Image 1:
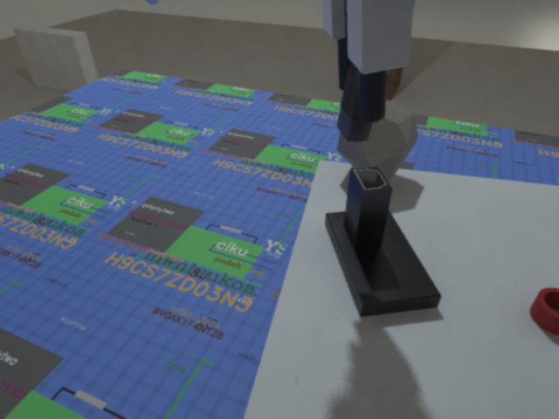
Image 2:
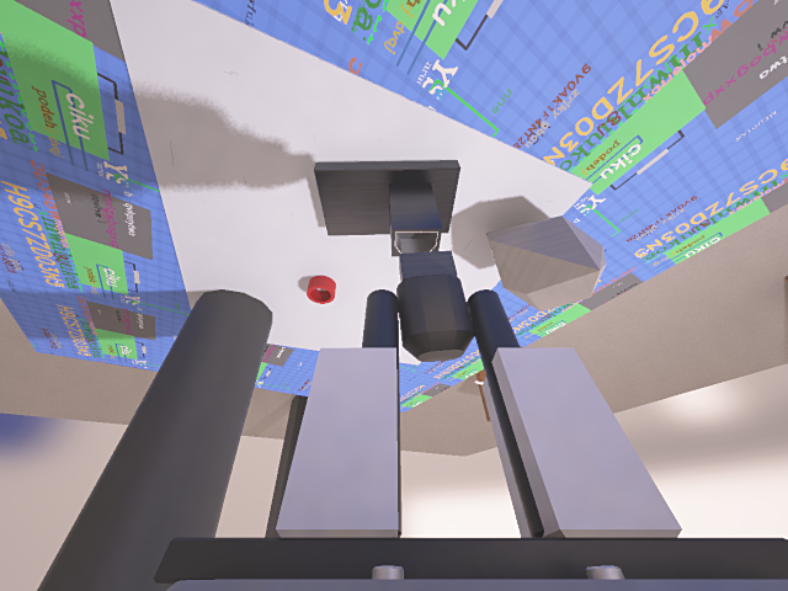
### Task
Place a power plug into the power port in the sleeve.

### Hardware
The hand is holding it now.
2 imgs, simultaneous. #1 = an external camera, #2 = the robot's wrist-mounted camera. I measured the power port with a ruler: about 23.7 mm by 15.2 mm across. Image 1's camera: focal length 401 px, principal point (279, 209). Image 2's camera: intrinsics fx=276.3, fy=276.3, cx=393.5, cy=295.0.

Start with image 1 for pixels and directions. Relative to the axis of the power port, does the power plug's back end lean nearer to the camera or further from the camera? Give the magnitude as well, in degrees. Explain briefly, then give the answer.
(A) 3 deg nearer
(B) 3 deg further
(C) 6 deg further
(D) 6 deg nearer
Tip at (352, 134)
10 mm back along its center line: (356, 118)
If it were straight, that would be at (354, 119)
The difference has a component of 0.7 px further from the camera
At about 0.69 px/mm, that's 0.7 / 0.69 = 1.0 mm
Its back end leans asin(1.0 / 10) = 6° that way, so its tip points nearer to the camera
=> C
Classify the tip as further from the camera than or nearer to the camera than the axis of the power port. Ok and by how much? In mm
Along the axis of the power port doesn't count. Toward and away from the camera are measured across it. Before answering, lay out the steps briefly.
Image 1: tip at (352, 134), power port at (370, 178)
Image 2: tip at (423, 262), power port at (415, 243)
Let g be the gap along the axis, d the offset away from image 1's camera, and s the offset to the right in image 1
s ≈ -15.1 mm
In image 1 it looks 25.3 mm out along the axis: 0.85 g + 0.52 d + 0.02 s = 25.3
In image 2 it looks 2.3 mm across the axis (right is positive): 0.85 d - 0.52 s = 2.3
Solving: g = 34.1 mm, d = -6.5 mm
=> nearer, 6.5 mm
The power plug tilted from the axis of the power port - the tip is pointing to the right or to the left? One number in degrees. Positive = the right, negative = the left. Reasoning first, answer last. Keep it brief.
Tip at (352, 134)
10 mm back along its center line: (356, 118)
If it were straight, that would be at (354, 119)
The difference has a component of 2.1 px to the right
At about 1.68 px/mm, that's 2.1 / 1.68 = 1.2 mm
Its back end leans asin(1.2 / 10) = 7° that way, so its tip points to the left
=> -7
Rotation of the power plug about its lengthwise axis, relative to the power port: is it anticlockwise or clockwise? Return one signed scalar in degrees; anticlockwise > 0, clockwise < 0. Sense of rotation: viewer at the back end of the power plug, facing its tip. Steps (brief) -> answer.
Across its tip, its midline runs from (341, 133) to (363, 135)
Matched to the power port, that would run from (341, 133) to (363, 135)
So it's rolled about 0°
=> 0
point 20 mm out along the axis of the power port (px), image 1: (374, 152)
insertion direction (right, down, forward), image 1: [0.00, 0.80, 0.60]
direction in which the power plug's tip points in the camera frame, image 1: [-0.14, 0.83, 0.54]
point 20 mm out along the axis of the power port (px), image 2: (419, 266)
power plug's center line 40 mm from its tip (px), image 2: (438, 344)
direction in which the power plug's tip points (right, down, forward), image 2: [-0.09, -0.85, 0.52]
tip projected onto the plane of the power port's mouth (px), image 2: (416, 218)
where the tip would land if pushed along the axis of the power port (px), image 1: (347, 180)
